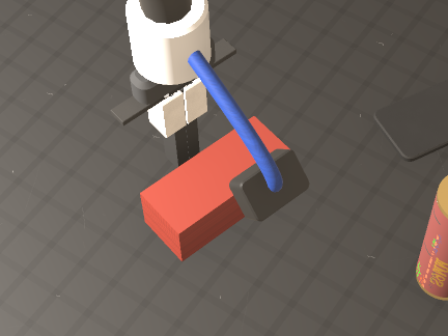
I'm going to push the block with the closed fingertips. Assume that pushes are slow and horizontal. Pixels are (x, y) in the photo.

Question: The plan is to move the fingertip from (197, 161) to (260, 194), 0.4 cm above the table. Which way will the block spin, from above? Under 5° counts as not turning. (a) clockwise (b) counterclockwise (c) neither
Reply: a
